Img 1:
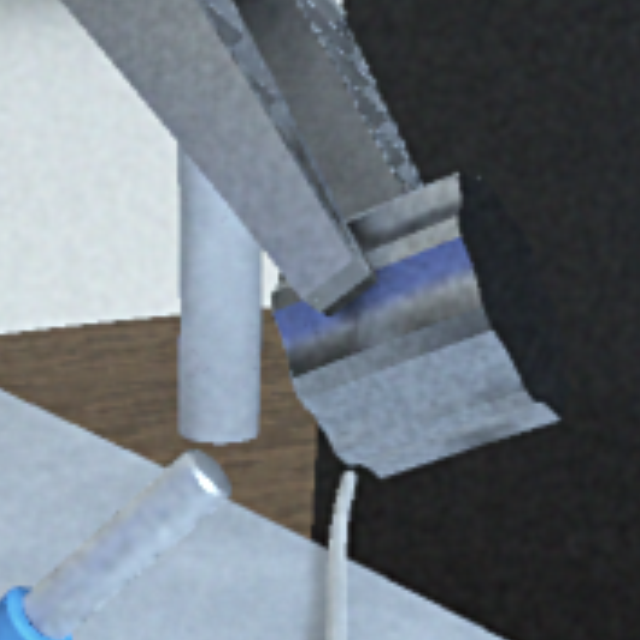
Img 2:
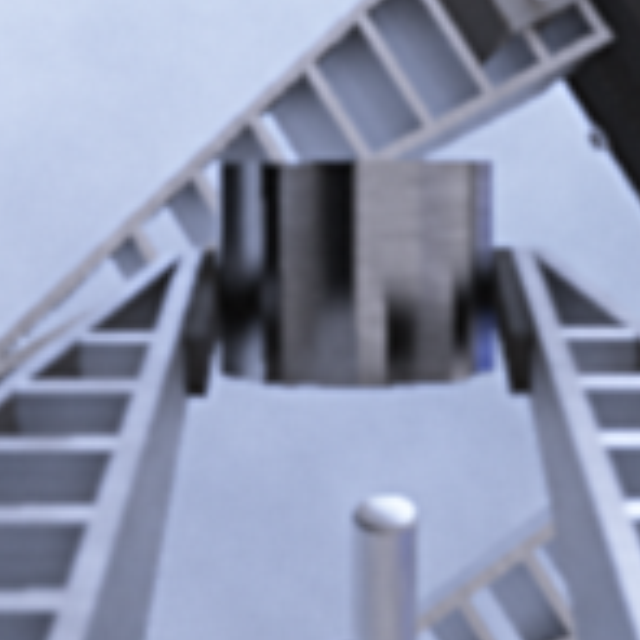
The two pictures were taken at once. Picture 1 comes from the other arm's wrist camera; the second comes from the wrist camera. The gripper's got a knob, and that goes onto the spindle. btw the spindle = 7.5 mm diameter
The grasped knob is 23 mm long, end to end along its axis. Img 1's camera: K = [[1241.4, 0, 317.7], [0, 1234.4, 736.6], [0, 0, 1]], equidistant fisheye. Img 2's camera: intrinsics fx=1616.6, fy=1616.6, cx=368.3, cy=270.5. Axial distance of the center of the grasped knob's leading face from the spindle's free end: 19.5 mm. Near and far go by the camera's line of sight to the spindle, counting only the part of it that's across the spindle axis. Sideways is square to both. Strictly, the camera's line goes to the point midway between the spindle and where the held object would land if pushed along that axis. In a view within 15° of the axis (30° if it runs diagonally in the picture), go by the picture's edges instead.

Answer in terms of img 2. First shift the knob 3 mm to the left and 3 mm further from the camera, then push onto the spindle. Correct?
No. That move goes the wrong way. Tilt the knob's rear end 21° nearer to the camera, pivoting on its leading end. Move the knob 3 mm to the right and 3 mm further from the camera. Then slide it straight on.
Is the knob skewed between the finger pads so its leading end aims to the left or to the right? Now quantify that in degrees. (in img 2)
0°
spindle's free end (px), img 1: (211, 471)
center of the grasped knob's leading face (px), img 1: (340, 359)
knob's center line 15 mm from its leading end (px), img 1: (455, 315)
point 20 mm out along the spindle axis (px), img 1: (340, 364)
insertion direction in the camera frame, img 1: [-0.75, 0.53, 0.40]
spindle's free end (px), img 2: (385, 511)
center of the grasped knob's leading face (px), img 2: (356, 371)
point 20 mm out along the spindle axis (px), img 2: (385, 355)
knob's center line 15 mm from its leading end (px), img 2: (355, 232)
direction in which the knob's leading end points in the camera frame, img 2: [0.01, 1.00, 0.06]
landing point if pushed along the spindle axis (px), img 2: (357, 525)
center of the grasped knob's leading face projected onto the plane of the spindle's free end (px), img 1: (218, 460)
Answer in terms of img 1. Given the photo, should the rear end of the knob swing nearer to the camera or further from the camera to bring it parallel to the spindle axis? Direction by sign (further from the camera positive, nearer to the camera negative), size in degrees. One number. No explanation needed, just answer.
+12
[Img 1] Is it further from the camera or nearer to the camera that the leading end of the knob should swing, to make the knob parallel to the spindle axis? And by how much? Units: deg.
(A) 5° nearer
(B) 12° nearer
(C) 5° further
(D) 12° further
B
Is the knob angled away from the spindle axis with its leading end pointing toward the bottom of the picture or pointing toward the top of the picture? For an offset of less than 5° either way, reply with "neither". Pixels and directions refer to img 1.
up
